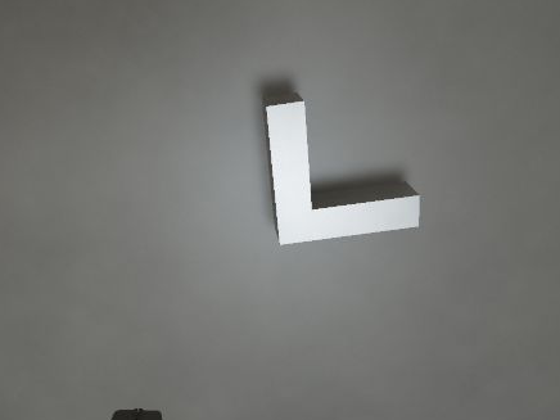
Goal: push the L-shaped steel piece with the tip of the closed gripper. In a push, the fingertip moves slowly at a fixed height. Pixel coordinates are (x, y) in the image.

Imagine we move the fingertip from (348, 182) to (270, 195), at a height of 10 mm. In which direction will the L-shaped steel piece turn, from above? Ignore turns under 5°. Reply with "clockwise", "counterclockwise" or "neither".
neither
